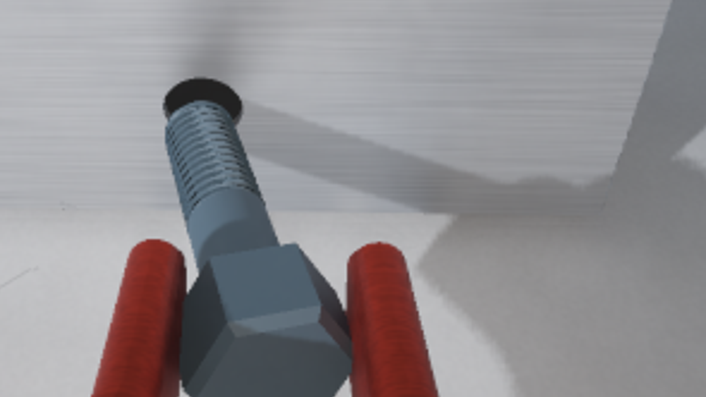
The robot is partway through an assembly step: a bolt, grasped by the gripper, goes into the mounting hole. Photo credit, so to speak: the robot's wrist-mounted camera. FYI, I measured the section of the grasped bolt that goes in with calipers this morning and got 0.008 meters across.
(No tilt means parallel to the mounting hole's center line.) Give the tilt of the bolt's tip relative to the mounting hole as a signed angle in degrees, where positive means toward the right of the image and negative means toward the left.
-13°
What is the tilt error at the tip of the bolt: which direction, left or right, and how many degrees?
Left, 13°
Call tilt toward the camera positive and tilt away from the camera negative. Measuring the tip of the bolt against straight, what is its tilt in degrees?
-11°
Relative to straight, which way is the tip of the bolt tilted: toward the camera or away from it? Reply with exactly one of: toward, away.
away
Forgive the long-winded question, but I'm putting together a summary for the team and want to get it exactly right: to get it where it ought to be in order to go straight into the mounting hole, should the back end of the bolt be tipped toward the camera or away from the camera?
Away
